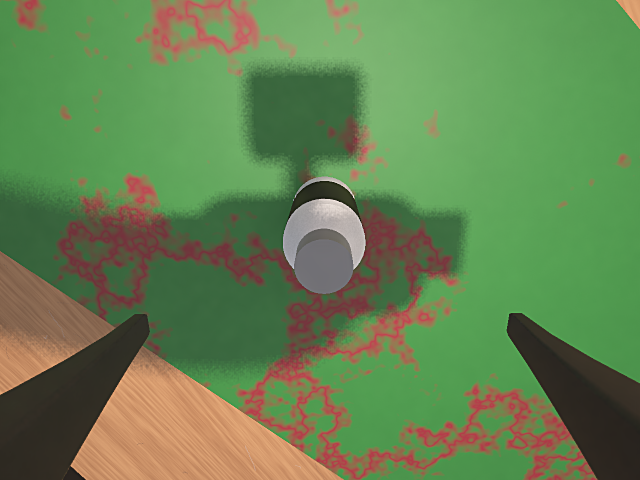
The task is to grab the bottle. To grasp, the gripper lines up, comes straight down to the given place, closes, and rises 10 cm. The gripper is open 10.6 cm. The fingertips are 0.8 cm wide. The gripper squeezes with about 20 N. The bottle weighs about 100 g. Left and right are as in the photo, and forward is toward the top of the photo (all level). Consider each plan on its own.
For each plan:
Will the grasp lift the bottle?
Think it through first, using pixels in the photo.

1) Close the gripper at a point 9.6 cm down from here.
Open fingertips: [223, 225] and [429, 224]
Their height above the table: 8.2 cm
Way in: clear.
The fingers overlap it by 2.4 cm from their tips.
They meet a corner or a slope.
That's too steep for friction to hold.
Answer: No

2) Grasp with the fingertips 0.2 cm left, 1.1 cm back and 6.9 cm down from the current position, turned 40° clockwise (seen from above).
Open fingertips: [228, 193] and [405, 330]
Their height above the table: 10.9 cm
Way in: clear.
Between the pads: nothing. They close 0.4 cm short of it.
Answer: No

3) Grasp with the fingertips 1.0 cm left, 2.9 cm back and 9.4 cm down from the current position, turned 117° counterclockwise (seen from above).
Open fingertips: [255, 191] and [350, 352]
Their height above the table: 8.4 cm
Way in: clear.
The fingers overlap it by 2.1 cm from their tips.
They meet a corner or a slope.
That's too steep for friction to hold.
Answer: No

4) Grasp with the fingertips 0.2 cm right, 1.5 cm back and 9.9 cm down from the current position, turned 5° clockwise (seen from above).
Open fingertips: [230, 242] and [428, 257]
Their height above the table: 7.9 cm
Way in: clear.
The fingers overlap it by 2.6 cm from their tips.
Width at the pads: 3.8 cm
Once gripped, the pads press on it about 30° from head-on.
Weight: about 100 g
Center of mass: [324, 227], 0.1 cm horizontally from the middle of where it's gripped
The pads can hold that.
Answer: Yes

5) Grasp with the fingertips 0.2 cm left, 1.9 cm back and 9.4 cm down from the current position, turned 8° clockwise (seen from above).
Open fingertips: [221, 247] and [421, 273]
Their height above the table: 8.4 cm
Way in: clear.
The fingers overlap it by 2.2 cm from their tips.
Width at the pads: 3.2 cm
Once gripped, the pads press on it about 30° from head-on.
Weight: about 100 g
Center of mass: [324, 227], 0.6 cm horizontally from the middle of where it's gripped
The pads can hold that.
Answer: Yes

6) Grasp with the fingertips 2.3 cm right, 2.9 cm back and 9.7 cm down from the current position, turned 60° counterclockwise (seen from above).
Open fingertips: [320, 348] and [424, 191]
Their height above the table: 8.2 cm
Way in: clear.
Between the pads: nothing. They close 0.7 cm to the side of it.
Answer: No
